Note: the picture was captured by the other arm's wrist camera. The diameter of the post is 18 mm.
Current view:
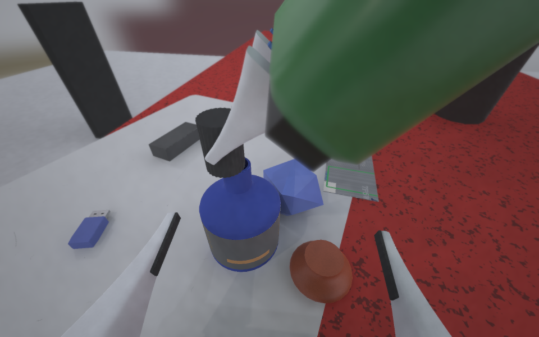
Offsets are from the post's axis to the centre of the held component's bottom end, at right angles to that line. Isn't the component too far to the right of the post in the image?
No
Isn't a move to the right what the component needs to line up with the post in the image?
Yes
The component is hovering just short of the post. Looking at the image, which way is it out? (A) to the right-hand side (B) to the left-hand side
B
